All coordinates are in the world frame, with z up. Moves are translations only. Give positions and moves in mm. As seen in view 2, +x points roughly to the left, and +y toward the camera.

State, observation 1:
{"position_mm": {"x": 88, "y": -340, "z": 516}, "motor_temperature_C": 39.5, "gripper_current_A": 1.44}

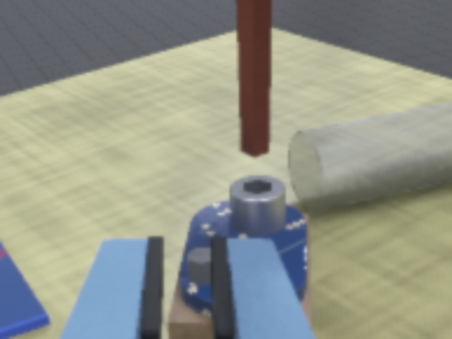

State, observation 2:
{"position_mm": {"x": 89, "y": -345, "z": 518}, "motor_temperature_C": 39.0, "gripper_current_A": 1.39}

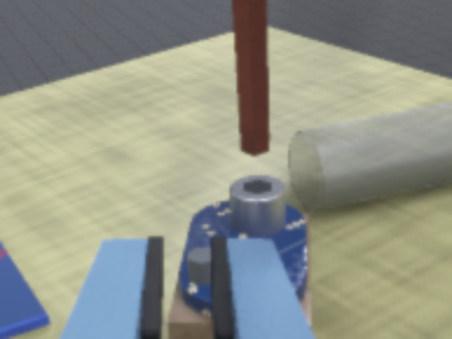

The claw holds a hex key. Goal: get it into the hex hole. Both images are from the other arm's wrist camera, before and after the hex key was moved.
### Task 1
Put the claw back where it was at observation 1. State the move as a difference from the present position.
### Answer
{"x": -1, "y": 5, "z": -2}
